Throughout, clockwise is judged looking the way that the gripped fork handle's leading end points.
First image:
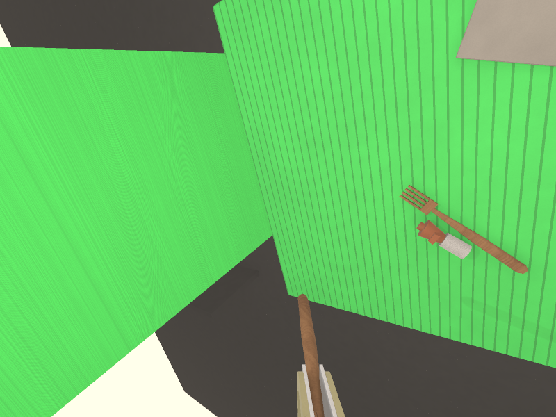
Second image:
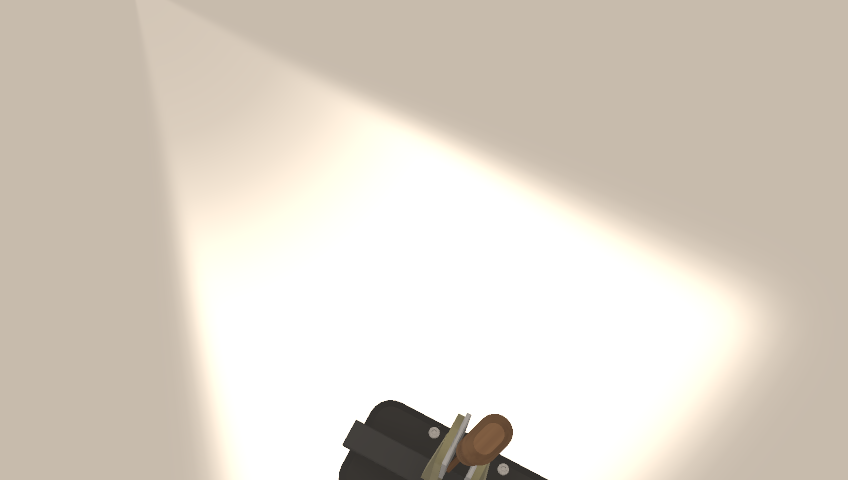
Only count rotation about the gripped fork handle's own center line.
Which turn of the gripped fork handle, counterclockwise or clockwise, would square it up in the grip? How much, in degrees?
Clockwise, 19°
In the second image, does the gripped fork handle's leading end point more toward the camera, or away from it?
Toward
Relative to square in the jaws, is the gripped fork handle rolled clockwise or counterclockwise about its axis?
Counterclockwise
